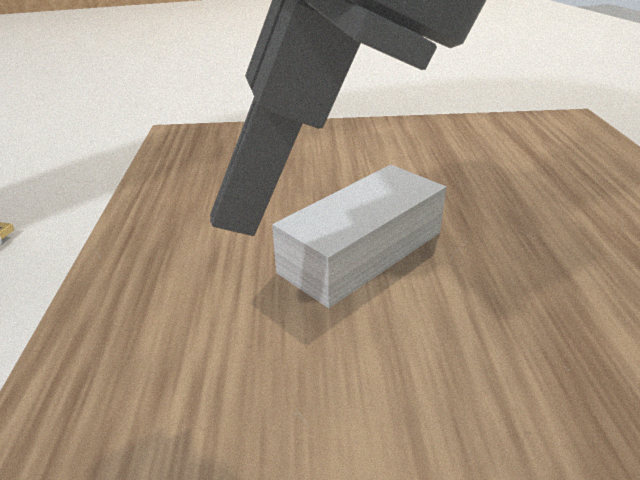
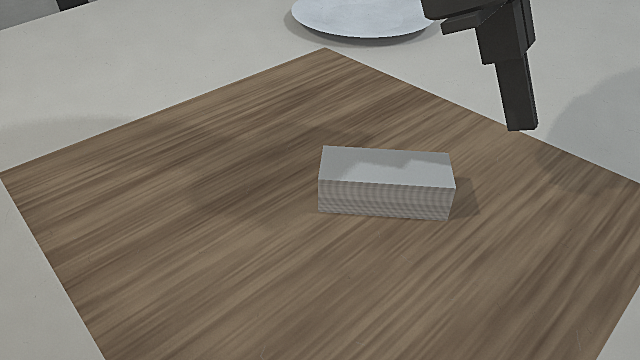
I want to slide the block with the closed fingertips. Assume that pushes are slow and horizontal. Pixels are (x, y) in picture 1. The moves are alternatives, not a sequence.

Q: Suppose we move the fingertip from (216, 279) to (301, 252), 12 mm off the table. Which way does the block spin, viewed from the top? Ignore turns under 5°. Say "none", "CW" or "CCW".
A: none

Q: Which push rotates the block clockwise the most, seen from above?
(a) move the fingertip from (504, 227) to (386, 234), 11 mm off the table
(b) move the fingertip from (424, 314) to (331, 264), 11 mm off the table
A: (b)

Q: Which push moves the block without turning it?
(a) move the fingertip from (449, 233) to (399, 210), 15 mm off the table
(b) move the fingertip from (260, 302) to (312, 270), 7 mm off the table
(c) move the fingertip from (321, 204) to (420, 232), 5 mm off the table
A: (b)

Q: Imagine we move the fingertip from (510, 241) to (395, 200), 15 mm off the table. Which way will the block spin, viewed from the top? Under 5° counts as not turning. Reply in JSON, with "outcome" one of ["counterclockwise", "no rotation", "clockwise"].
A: {"outcome": "counterclockwise"}
